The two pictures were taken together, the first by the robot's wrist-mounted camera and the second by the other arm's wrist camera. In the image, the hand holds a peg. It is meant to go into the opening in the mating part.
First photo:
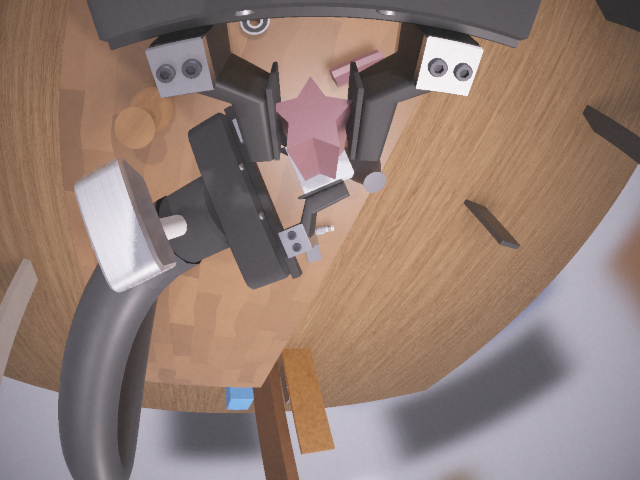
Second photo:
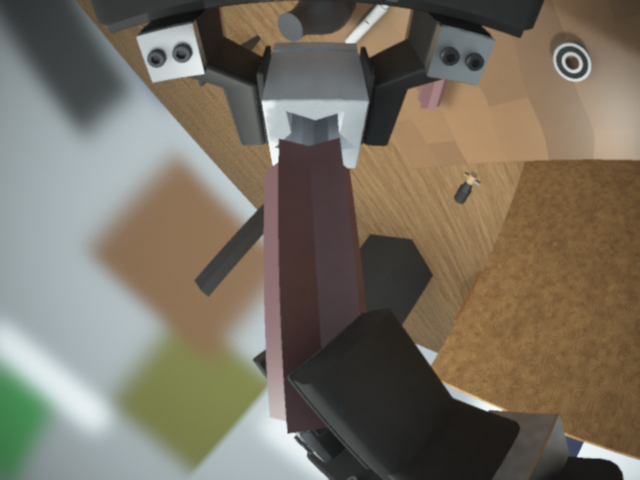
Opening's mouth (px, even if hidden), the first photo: (319, 159)
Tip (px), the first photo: (319, 160)
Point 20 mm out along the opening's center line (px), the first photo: (316, 153)
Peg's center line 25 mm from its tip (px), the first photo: (317, 149)
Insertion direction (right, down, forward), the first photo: [0.07, -0.13, 0.99]
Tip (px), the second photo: (308, 162)
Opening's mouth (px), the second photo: (315, 138)
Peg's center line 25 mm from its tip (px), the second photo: (312, 238)
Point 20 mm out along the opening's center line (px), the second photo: (315, 188)
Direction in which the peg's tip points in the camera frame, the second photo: [-0.06, -0.93, 0.35]
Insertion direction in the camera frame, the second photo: [-0.01, -0.91, 0.41]
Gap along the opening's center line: 10 mm
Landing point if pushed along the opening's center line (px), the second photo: (308, 138)
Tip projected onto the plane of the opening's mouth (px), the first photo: (320, 162)
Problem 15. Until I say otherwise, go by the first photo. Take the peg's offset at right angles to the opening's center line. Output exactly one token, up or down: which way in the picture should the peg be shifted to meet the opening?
up
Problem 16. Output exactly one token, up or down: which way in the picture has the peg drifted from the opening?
down
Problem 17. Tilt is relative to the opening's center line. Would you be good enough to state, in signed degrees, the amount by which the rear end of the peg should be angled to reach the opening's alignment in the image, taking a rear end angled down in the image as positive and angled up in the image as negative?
+4°
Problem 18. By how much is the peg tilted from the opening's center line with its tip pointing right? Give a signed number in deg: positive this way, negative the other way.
-2
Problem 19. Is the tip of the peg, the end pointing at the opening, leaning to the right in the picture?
No
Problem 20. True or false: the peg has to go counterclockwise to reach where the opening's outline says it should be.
True.
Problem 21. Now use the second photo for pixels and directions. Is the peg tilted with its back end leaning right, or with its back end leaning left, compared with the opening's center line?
Right
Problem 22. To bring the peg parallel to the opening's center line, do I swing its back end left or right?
Left
